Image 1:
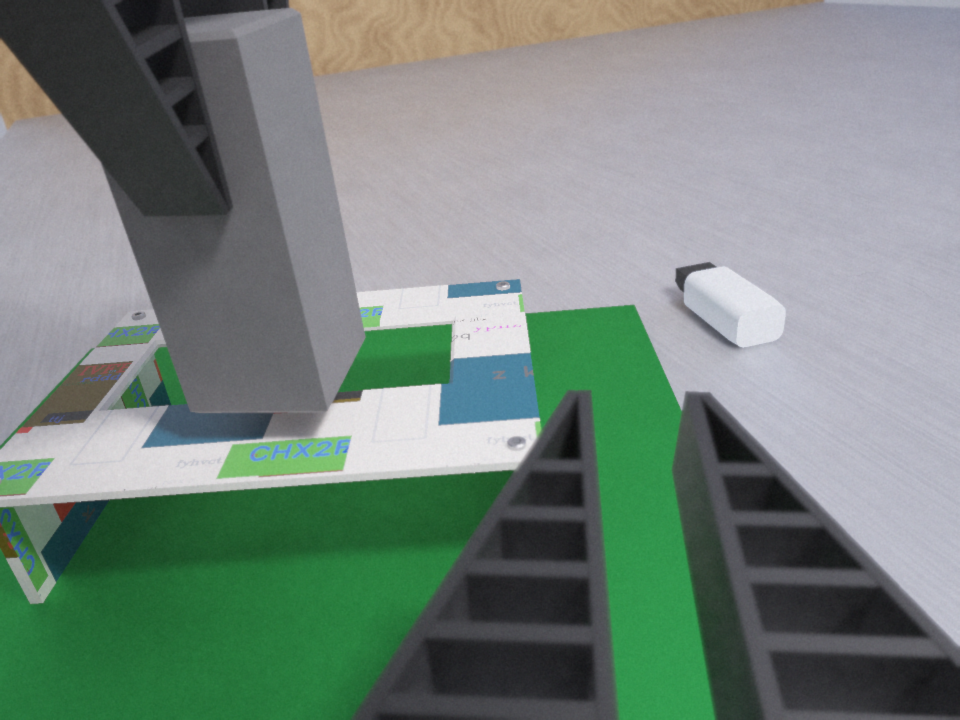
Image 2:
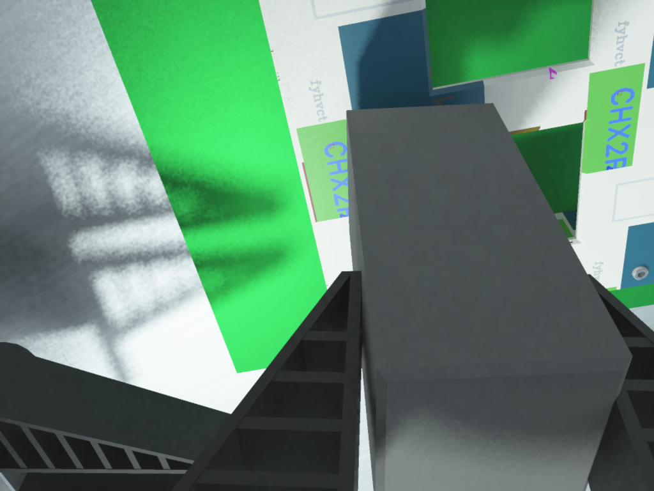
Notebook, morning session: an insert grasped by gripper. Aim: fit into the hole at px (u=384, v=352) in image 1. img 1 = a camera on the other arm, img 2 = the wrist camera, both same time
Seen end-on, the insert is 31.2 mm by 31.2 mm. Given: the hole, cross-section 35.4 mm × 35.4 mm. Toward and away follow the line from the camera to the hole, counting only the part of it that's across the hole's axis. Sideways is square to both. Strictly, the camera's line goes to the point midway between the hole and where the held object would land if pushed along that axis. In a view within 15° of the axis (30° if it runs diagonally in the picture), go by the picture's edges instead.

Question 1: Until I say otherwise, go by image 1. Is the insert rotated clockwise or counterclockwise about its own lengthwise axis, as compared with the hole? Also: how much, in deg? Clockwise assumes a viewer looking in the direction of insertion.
8° clockwise
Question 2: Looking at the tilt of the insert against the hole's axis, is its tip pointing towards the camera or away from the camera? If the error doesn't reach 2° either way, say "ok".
ok
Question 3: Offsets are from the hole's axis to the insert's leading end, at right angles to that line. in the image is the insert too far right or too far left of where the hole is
too far left
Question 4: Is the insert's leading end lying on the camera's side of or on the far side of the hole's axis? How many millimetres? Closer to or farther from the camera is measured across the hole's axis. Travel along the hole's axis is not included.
18.8 mm to the camera's side
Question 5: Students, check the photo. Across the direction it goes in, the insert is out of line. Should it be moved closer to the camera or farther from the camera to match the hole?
Farther
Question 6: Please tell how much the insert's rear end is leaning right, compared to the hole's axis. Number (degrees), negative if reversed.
-1
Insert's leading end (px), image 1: [284, 376]
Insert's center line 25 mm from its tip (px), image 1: [257, 278]
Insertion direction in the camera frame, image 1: [0.09, 0.87, 0.49]
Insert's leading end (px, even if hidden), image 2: [415, 167]
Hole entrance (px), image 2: [512, 198]
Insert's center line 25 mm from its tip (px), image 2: [433, 231]
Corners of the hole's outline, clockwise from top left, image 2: [438, 150], [586, 123], [578, 240], [447, 263]
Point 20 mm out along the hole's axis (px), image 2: [536, 245]
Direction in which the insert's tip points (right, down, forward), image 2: [-0.03, -0.60, 0.80]
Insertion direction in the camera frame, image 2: [-0.06, -0.60, 0.80]
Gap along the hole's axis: 8.9 mm
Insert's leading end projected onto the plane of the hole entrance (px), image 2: [409, 149]
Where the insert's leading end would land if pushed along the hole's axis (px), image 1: [292, 408]
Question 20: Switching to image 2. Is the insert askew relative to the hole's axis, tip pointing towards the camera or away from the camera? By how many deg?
1° away
